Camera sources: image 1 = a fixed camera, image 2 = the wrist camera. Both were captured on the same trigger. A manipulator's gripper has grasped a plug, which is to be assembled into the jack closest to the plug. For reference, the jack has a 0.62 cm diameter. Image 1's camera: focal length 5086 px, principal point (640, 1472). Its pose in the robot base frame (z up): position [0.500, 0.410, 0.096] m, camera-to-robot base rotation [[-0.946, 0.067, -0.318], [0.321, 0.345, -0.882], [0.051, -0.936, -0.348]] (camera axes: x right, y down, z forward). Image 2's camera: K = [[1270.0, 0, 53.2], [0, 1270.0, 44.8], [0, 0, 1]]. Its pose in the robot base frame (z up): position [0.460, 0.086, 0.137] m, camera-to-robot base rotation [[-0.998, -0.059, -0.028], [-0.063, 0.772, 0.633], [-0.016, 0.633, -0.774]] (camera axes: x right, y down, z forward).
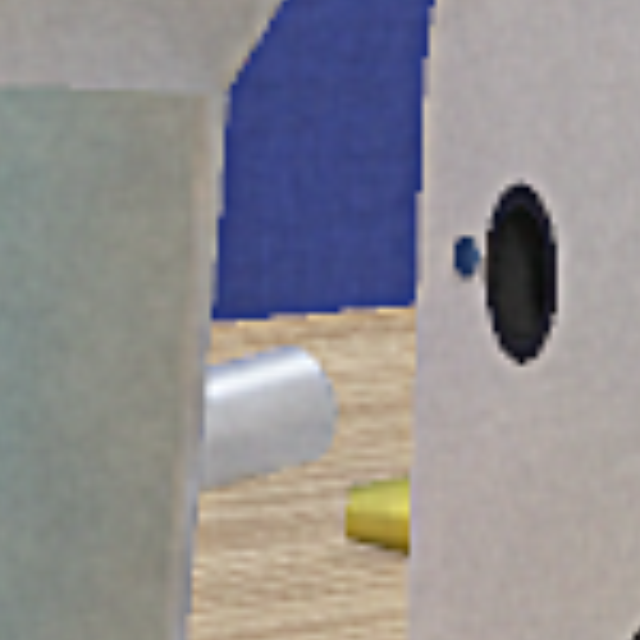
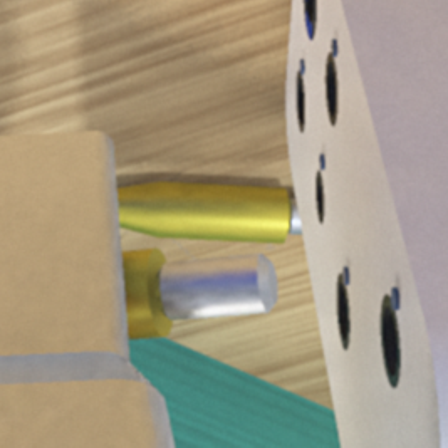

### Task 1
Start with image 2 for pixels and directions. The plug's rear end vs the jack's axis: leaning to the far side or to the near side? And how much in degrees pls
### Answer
Far side, 19 degrees
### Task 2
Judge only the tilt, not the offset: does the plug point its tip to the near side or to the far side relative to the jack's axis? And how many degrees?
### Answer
Near side, 19 degrees
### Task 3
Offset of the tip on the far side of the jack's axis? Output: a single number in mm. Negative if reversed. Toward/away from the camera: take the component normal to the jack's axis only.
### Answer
2.6
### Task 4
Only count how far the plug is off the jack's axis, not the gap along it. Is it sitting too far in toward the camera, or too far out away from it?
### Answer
Too far out away from it
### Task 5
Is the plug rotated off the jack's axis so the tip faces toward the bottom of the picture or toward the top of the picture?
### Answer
Up
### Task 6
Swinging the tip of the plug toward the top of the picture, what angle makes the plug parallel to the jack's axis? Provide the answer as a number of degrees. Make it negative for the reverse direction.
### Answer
-3
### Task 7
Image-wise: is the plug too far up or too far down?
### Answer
Too far up
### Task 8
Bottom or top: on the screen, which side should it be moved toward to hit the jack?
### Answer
bottom
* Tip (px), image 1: (311, 400)
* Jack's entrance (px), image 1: (521, 273)
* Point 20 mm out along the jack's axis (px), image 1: (121, 277)
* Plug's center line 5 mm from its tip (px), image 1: (228, 423)
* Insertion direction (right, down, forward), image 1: [0.90, -0.11, 0.42]
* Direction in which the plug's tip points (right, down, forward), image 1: [0.74, -0.34, 0.58]
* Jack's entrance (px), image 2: (390, 340)
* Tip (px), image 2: (273, 281)
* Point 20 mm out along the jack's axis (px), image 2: (168, 346)
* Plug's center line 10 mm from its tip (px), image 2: (170, 291)
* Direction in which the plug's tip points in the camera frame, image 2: [0.93, -0.15, -0.35]
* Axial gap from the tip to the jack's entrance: 9.9 mm
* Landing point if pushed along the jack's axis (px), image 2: (380, 279)
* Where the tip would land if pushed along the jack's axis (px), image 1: (503, 396)
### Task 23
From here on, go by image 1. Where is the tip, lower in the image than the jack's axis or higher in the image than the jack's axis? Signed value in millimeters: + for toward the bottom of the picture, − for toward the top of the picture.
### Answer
5.7
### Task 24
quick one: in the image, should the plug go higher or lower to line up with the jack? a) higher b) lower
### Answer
a
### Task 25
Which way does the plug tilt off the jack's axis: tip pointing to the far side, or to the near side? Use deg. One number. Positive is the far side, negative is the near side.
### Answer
15
